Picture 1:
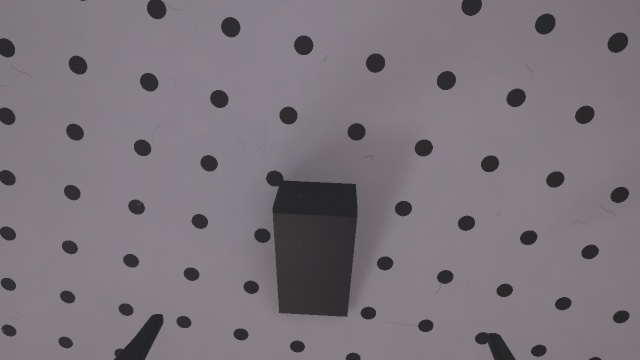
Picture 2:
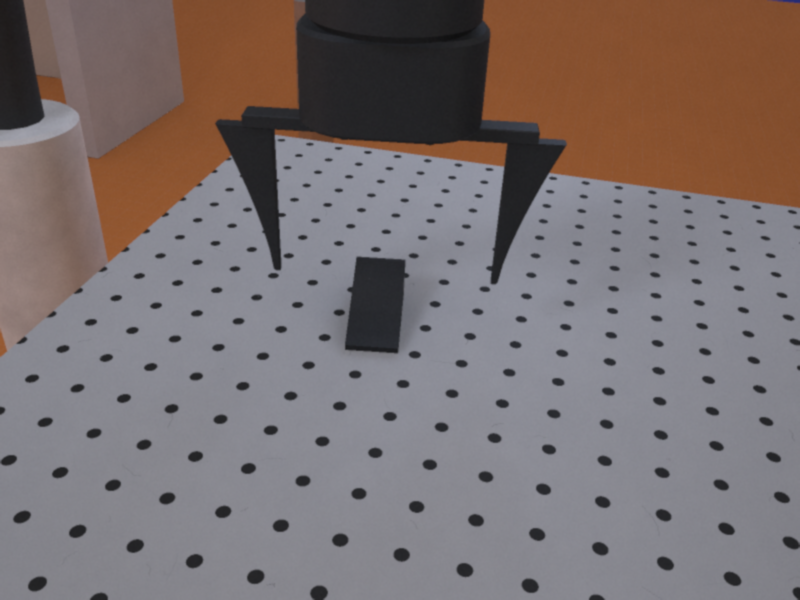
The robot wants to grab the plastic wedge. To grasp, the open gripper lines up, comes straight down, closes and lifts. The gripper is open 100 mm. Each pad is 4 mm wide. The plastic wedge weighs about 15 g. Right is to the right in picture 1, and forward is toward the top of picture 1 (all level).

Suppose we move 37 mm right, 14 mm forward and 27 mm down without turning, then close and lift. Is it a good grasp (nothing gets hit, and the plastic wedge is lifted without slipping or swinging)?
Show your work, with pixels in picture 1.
Open fingertips: (290, 237) and (581, 253)
Their height above the table: 5 mm
Way in: a finger hits the plastic wedge at (281, 248).
Answer: No

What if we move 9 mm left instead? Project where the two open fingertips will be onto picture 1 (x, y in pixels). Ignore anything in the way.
(136, 317) and (459, 336)

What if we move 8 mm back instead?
(166, 338) and (484, 357)

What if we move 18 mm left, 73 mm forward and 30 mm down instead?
(111, 65) and (434, 79)
